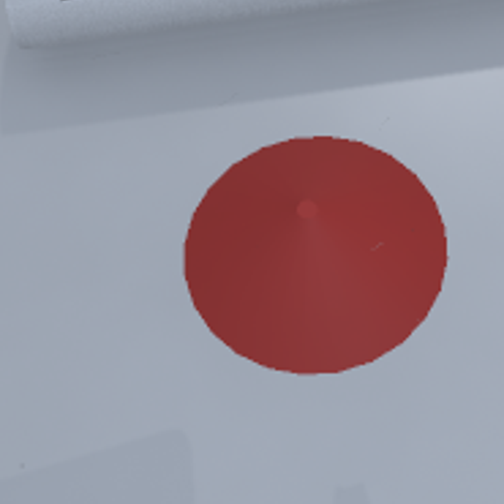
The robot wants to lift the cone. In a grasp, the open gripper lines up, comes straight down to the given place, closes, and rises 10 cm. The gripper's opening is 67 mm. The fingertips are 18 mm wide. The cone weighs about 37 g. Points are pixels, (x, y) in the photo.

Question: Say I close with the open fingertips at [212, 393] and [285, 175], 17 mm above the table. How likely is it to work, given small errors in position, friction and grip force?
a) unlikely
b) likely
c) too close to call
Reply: a
